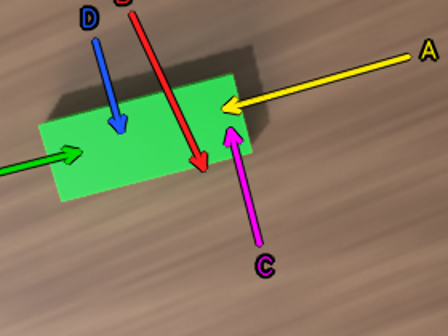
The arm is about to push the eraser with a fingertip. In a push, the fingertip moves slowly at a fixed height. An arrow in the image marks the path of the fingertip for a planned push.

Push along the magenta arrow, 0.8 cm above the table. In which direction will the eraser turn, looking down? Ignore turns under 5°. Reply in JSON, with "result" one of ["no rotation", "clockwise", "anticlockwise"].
{"result": "anticlockwise"}
